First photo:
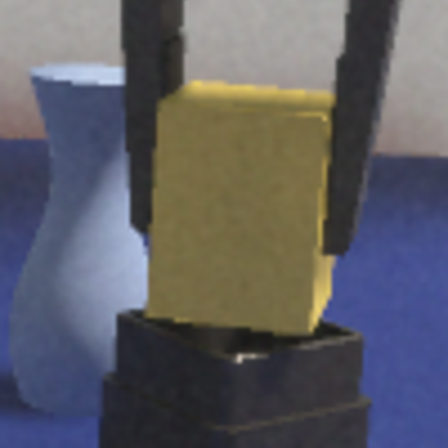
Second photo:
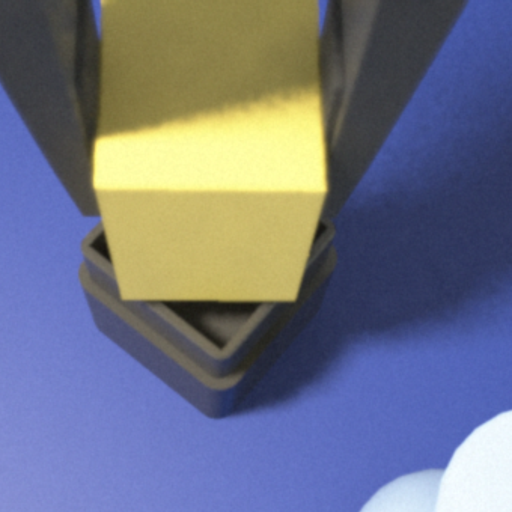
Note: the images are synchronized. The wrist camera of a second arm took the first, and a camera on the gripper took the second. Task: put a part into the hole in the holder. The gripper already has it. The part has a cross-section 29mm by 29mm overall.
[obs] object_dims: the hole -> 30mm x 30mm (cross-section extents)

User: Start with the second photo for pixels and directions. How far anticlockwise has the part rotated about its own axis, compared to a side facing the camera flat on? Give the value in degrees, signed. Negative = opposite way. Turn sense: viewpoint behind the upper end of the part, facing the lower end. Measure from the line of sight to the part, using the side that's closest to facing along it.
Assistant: 1
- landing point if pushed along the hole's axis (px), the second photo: (208, 230)
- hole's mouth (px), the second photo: (209, 236)
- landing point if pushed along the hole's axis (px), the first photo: (239, 325)
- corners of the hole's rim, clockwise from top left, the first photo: (124, 313), (248, 295), (357, 333), (230, 355)
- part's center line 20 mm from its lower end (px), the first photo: (248, 199)

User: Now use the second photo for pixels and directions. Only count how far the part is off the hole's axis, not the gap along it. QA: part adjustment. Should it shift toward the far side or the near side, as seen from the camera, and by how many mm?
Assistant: Near side, 1.1 mm
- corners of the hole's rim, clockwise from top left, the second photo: (198, 129), (328, 227), (221, 350), (88, 245)
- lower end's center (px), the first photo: (241, 308)
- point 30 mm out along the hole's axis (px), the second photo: (211, 143)
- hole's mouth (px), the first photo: (240, 323)
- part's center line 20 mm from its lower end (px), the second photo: (209, 161)
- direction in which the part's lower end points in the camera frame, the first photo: [-0.06, 0.99, 0.13]
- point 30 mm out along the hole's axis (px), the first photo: (251, 160)
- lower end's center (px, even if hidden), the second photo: (208, 222)

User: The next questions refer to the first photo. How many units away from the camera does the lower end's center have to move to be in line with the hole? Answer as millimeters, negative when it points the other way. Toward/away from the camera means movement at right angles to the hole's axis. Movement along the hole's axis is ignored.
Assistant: 1.2

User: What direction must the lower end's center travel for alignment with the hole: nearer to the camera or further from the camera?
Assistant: further
